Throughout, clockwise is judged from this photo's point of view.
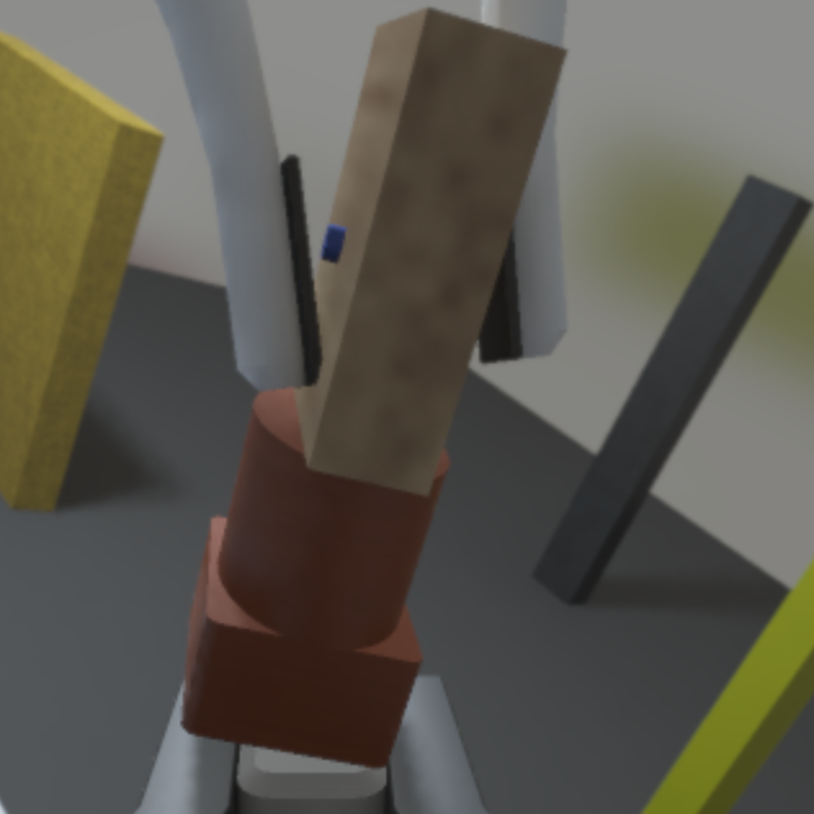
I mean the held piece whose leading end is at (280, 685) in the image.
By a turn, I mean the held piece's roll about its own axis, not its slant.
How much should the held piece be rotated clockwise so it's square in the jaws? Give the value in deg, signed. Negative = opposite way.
-11.6
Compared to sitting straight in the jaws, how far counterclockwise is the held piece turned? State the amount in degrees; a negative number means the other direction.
-11.6
